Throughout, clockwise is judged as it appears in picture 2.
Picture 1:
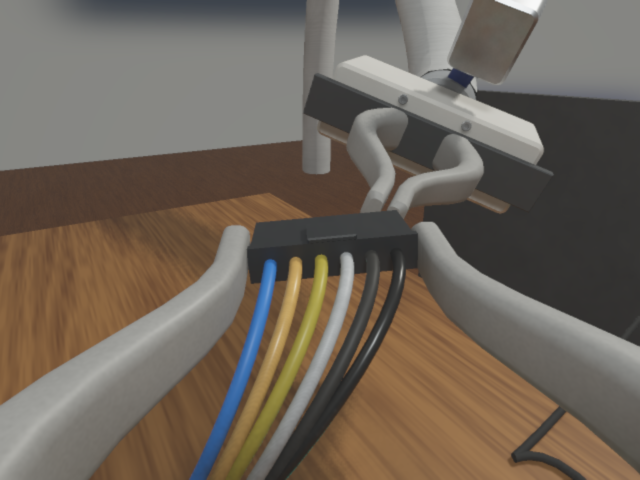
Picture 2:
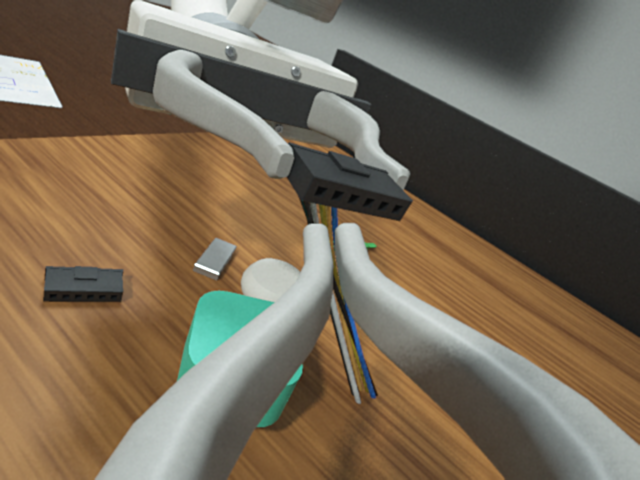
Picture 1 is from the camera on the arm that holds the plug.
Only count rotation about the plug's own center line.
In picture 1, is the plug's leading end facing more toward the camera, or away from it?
Away
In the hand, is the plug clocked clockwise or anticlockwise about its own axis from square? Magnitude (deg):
Clockwise, 4.3°
